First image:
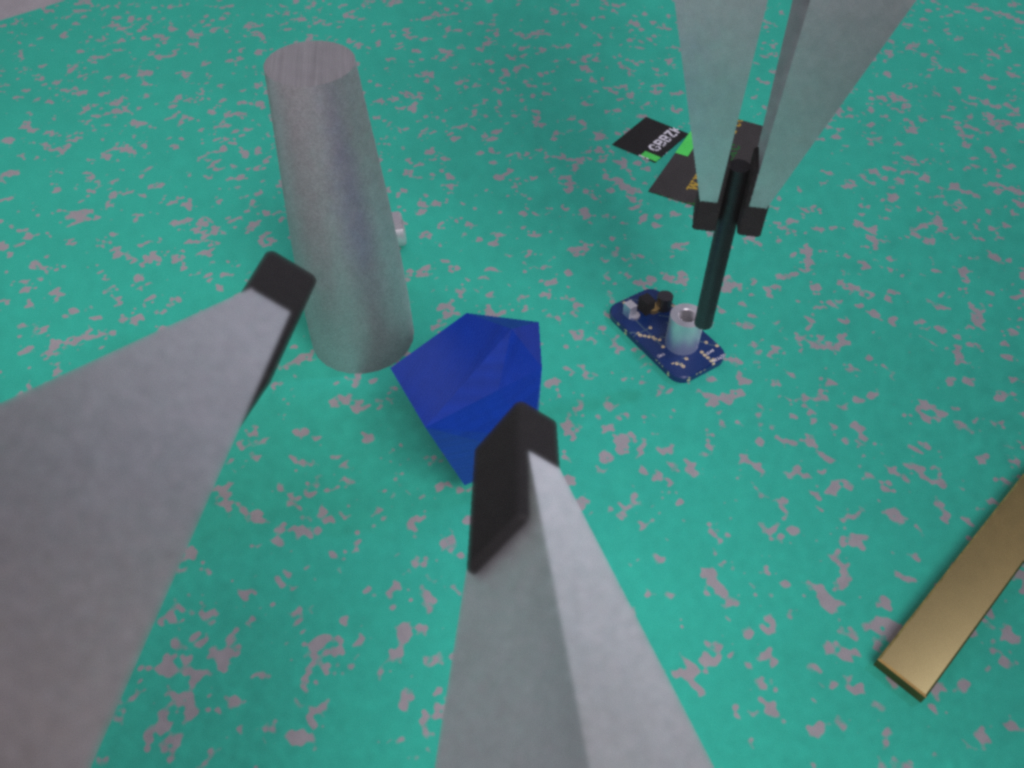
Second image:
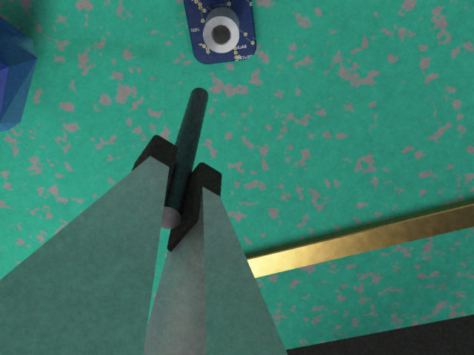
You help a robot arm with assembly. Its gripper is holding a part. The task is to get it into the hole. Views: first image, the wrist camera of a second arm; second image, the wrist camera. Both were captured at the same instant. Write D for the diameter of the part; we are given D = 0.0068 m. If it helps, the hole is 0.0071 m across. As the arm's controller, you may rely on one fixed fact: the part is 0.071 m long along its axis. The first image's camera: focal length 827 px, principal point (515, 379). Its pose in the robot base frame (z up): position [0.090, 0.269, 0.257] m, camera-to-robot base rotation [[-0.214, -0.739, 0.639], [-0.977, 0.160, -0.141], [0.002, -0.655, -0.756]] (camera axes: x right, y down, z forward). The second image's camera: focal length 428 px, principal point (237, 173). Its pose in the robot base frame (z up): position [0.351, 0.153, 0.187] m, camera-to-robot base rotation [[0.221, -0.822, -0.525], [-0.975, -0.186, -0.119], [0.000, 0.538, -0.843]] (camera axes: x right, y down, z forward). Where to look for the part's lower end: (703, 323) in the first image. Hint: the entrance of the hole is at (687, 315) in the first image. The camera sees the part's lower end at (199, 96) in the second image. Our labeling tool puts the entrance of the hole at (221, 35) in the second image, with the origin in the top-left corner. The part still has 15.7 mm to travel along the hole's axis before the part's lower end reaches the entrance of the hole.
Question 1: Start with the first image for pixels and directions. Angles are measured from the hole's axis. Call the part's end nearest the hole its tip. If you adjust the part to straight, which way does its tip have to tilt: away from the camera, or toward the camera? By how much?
Toward the camera, 2 degrees
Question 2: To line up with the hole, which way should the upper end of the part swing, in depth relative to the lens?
Away from the lens
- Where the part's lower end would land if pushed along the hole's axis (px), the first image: (696, 351)
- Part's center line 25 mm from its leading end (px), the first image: (714, 274)
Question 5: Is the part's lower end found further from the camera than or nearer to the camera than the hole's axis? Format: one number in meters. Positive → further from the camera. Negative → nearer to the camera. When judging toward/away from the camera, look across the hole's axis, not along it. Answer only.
-0.0190
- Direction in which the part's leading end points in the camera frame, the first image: [0.02, 0.63, 0.78]
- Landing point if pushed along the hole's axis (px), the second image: (202, 81)
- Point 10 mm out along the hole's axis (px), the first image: (691, 297)
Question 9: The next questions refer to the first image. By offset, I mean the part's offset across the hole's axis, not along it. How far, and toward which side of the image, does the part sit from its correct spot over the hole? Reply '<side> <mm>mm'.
right 6.5mm
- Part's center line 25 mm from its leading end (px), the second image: (191, 127)
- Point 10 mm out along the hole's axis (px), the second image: (220, 42)
